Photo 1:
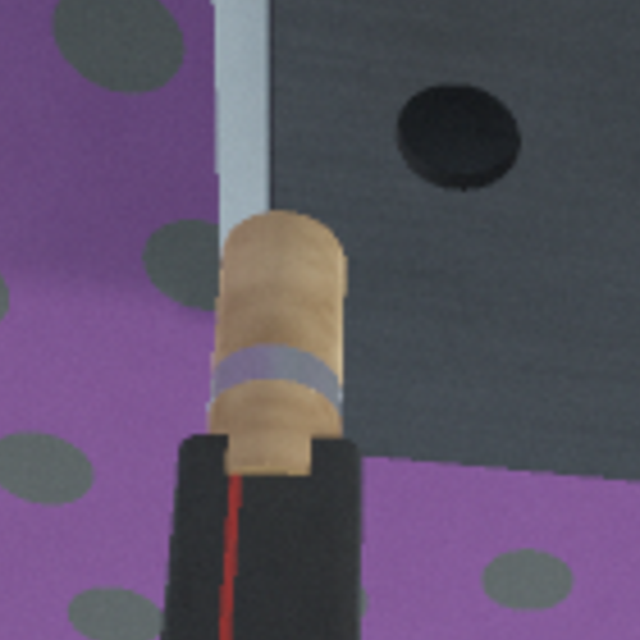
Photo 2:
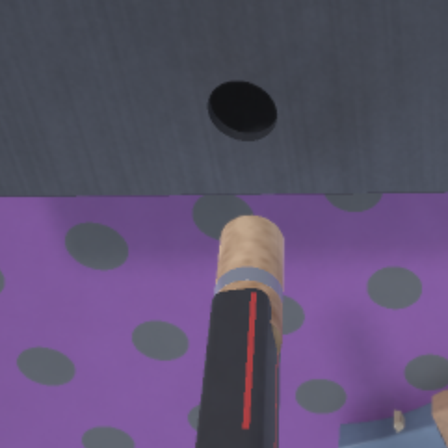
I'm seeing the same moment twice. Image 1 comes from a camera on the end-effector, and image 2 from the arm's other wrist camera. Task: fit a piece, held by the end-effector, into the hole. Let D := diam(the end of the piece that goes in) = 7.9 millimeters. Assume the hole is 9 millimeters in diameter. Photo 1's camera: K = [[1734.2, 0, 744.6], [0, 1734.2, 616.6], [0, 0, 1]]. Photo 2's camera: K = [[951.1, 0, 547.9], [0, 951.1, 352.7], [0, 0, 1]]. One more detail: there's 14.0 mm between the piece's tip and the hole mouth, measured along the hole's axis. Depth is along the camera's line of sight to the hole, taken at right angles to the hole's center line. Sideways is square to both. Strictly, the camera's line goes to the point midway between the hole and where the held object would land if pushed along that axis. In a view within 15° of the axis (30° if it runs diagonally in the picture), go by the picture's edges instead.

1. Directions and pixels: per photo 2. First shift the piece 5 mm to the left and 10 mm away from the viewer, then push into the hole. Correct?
Not yet. That move goes the wrong way. Tilt the piece's tail end 4° to the left and 5° away from the viewer, pivoting on its tip. Shift the piece 5 mm to the left and 10 mm toward the viewer. Then guide it straight in.
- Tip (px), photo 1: (284, 254)
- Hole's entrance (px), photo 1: (458, 138)
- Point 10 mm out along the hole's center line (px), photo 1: (452, 221)
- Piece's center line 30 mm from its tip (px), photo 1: (264, 621)
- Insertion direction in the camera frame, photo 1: [-0.07, -0.75, 0.66]
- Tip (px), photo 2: (252, 239)
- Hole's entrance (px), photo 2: (242, 111)
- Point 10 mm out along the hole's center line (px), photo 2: (232, 151)
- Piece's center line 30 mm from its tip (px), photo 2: (243, 390)
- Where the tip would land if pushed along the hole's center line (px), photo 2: (264, 180)
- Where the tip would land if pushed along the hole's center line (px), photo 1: (304, 134)
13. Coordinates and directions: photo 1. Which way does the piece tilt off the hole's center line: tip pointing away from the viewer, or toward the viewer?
Toward
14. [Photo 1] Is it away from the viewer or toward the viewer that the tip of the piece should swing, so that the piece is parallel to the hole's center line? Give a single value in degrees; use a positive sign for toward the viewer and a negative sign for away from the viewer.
-5
